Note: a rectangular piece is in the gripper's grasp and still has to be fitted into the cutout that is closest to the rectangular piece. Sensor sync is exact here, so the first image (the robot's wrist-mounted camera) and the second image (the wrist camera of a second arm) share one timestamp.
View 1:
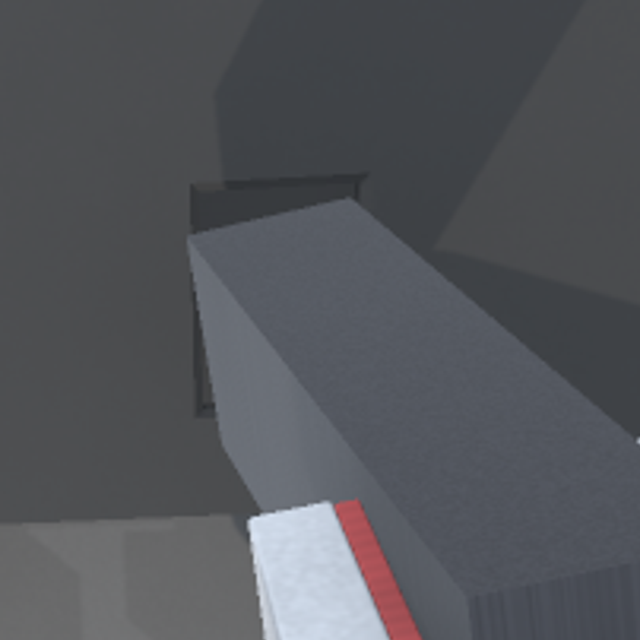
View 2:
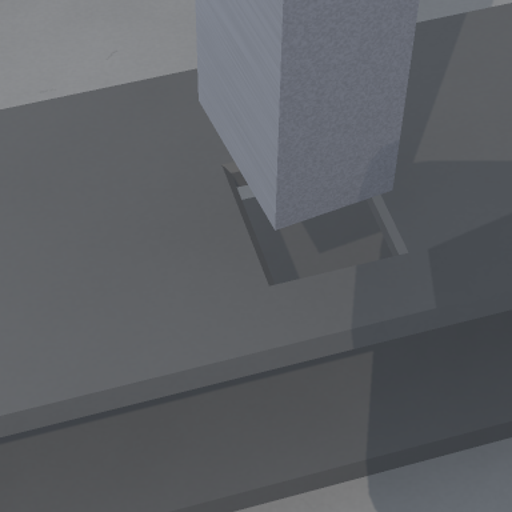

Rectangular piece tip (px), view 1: (284, 324)
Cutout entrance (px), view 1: (282, 297)
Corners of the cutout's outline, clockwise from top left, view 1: (199, 192), (362, 182), (363, 401), (204, 409)
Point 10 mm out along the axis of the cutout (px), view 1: (300, 308)
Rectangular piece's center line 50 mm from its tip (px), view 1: (453, 529)
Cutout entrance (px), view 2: (312, 207)
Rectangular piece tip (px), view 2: (294, 144)
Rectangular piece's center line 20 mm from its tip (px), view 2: (300, 19)
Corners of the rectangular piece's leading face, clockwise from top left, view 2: (198, 100), (312, 65), (392, 190), (275, 230)
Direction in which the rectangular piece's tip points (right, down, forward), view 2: [-0.11, 0.47, 0.88]
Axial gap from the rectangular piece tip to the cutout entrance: 11 mm
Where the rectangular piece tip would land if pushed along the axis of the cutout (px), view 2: (301, 216)
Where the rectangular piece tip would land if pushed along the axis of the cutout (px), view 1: (264, 311)

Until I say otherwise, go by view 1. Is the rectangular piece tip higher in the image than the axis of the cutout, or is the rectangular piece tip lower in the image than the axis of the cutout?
Lower

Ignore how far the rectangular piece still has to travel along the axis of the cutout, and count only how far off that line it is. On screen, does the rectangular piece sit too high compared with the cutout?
No

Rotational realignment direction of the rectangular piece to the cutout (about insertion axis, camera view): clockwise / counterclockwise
clockwise

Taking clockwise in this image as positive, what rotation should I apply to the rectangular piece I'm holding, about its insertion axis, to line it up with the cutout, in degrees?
+10°

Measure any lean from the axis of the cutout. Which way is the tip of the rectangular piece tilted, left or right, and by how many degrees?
Left, 4 degrees

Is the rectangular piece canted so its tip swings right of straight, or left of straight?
Left

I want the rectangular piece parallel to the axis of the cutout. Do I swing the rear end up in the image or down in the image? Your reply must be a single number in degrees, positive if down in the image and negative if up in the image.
-11

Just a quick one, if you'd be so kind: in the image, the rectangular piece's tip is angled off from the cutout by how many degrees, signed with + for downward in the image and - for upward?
-11°

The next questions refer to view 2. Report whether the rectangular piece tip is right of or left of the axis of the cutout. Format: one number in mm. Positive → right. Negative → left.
-2
